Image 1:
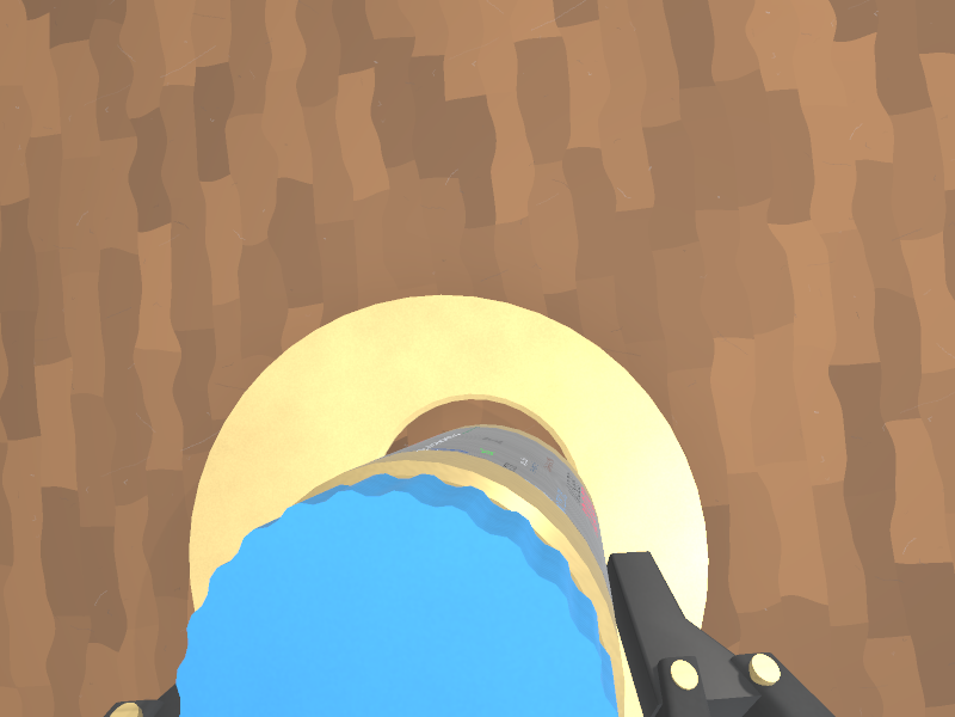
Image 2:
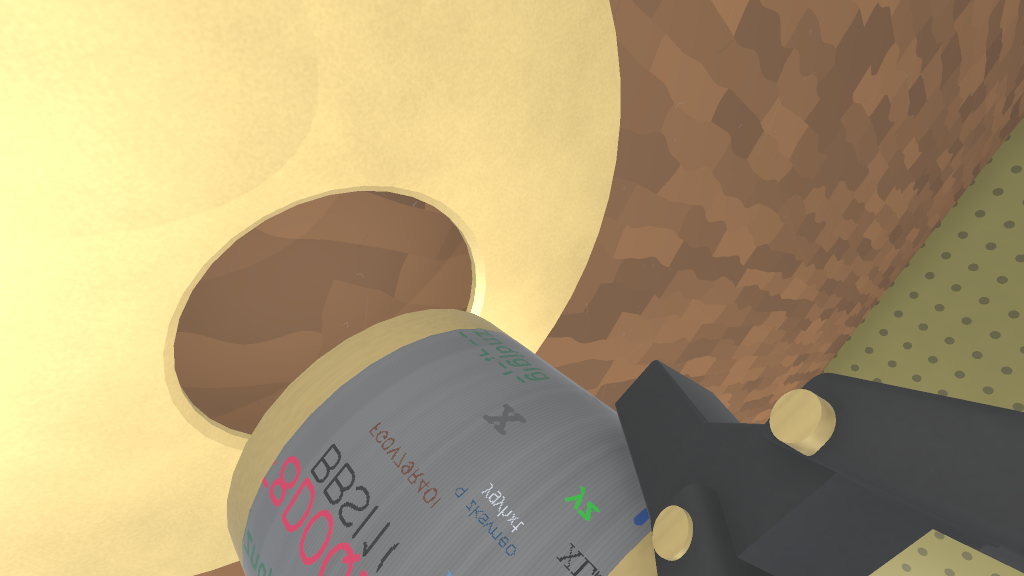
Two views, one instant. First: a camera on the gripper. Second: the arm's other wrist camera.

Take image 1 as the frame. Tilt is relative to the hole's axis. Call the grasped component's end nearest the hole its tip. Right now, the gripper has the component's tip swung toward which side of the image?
Right
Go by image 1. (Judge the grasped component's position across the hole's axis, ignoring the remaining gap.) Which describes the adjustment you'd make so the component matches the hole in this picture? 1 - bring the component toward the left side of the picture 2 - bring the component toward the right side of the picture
1
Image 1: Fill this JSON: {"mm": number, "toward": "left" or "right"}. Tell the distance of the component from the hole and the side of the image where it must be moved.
{"mm": 6, "toward": "left"}
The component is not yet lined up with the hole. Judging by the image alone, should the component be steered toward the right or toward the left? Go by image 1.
Toward the left
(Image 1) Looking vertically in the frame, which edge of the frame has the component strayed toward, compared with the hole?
The bottom edge
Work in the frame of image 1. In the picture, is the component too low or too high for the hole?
It's too low in the picture.
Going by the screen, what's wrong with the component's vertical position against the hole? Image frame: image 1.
It's low
